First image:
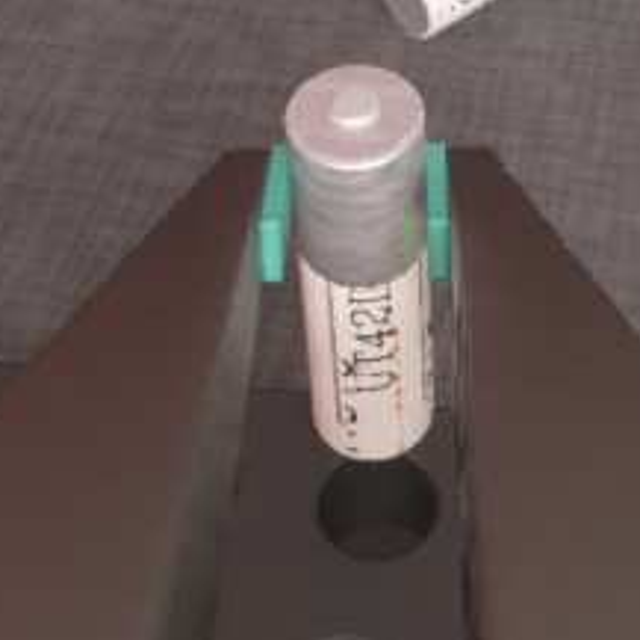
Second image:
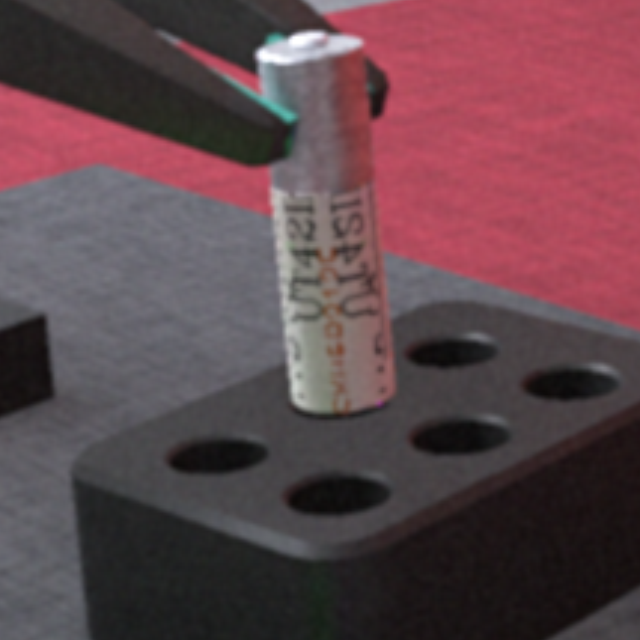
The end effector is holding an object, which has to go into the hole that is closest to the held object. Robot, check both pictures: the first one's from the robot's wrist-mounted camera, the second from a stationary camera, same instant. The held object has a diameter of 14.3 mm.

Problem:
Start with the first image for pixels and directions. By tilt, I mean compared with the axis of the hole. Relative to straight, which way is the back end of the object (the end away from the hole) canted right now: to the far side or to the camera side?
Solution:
Camera side
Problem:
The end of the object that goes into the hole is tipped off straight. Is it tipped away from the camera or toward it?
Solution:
away
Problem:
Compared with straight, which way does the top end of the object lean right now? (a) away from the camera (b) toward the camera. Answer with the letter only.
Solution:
b
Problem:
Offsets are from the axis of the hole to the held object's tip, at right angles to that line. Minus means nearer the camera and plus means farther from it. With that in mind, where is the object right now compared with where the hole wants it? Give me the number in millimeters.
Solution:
+2.4 mm
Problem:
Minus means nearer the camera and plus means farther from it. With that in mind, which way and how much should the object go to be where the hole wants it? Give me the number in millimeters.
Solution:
-2.4 mm
